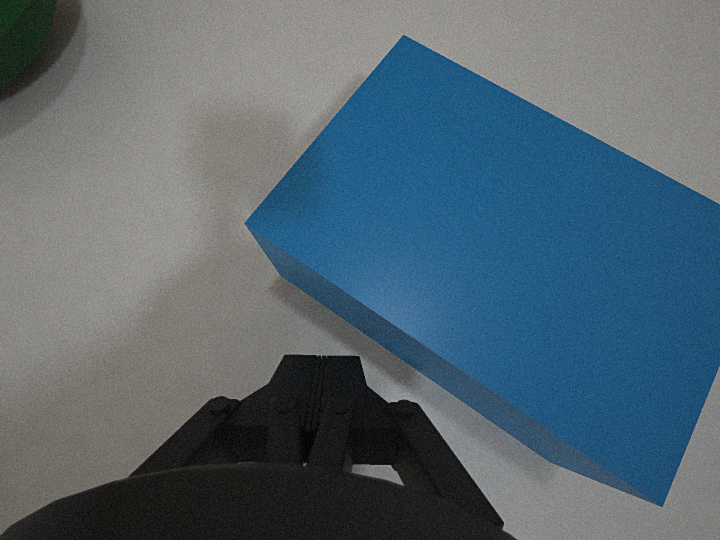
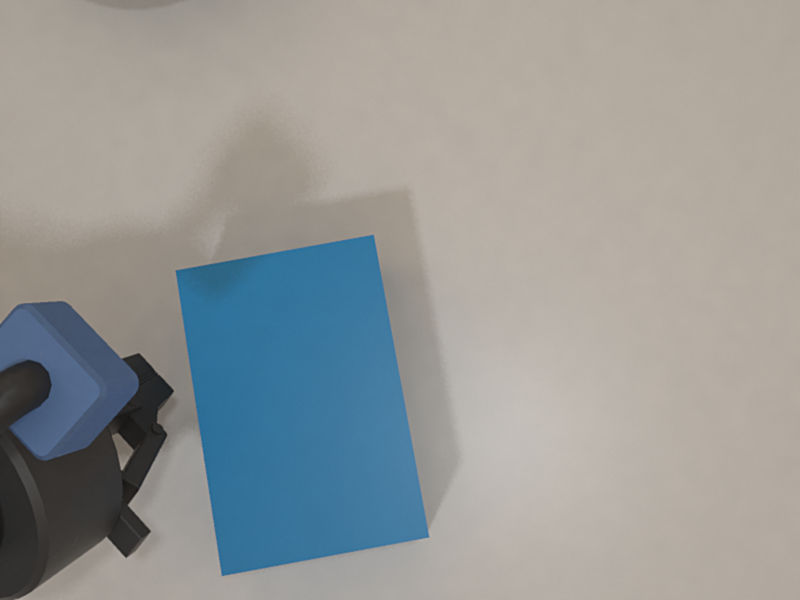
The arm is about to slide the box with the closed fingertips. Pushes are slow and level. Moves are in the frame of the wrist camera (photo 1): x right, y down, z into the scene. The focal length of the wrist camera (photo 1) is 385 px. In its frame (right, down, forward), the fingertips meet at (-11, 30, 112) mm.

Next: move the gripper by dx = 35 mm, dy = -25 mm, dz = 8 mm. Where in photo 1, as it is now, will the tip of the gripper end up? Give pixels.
(436, 285)

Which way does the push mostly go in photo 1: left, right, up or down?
right

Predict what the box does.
It slides along with almost no turn.
